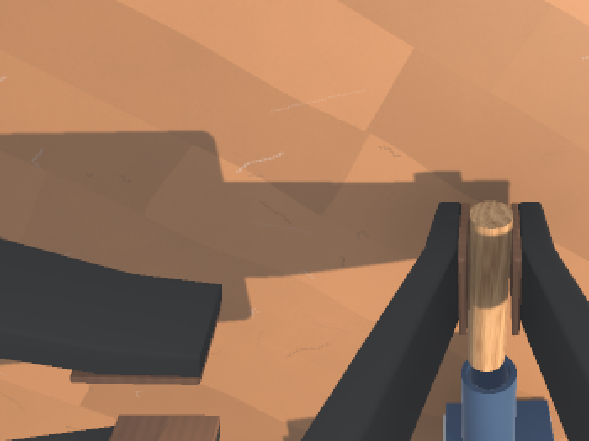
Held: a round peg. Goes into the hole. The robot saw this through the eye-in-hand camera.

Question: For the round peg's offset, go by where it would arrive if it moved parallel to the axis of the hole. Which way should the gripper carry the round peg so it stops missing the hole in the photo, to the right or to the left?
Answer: It should carry it to the right.
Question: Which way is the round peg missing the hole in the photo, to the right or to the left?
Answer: It's missing it to the left.
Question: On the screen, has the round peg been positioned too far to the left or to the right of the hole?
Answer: It has been positioned too far to the left.
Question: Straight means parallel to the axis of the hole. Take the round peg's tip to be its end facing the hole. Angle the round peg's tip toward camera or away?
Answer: toward
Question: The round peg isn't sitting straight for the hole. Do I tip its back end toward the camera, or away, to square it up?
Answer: Away
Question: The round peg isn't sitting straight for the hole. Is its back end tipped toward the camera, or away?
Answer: Toward
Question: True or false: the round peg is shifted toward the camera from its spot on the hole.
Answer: False
